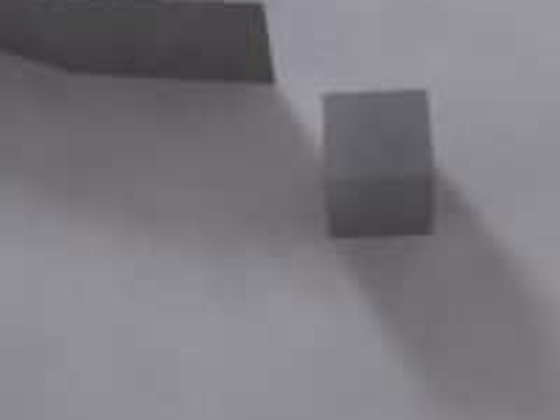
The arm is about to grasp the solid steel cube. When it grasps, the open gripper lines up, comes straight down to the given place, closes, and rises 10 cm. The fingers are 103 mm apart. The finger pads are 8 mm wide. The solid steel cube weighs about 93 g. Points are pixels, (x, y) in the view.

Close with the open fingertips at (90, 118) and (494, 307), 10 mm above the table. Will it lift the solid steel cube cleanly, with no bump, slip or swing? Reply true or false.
false
